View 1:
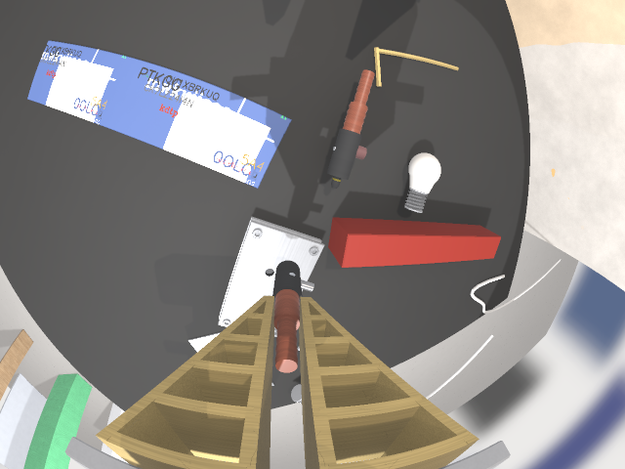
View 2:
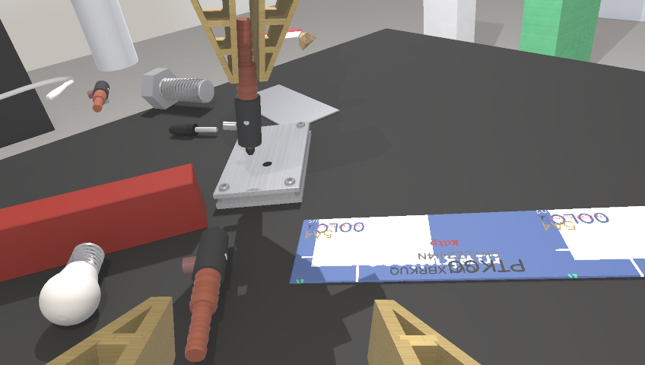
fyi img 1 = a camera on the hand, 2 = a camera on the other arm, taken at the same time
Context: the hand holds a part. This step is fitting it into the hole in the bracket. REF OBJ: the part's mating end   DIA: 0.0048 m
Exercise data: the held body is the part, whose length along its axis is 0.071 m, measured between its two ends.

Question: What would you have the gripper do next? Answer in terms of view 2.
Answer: Swing the part's tail end 9° left and 2° farther from the camera, pivoting on its tip. Move the part 7.9 mm right and 15.0 mm farther from the camera. Then slide it straight in.
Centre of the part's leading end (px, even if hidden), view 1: (288, 265)
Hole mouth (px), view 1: (269, 272)
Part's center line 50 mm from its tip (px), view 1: (286, 324)
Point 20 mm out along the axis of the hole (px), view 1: (272, 290)
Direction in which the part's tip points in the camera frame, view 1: [-0.08, -0.33, 0.94]
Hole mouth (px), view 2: (267, 164)
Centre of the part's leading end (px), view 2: (250, 153)
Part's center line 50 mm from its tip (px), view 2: (245, 63)
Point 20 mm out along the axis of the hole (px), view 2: (260, 133)
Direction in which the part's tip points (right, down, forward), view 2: [-0.04, 0.84, 0.54]
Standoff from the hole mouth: 16.4 mm
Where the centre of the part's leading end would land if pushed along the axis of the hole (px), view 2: (256, 179)
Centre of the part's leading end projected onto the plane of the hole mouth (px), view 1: (284, 251)

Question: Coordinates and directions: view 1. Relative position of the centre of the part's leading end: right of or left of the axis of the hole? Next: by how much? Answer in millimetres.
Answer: Right, 11.6 mm

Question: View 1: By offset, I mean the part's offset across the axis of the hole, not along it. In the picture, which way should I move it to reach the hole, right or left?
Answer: left
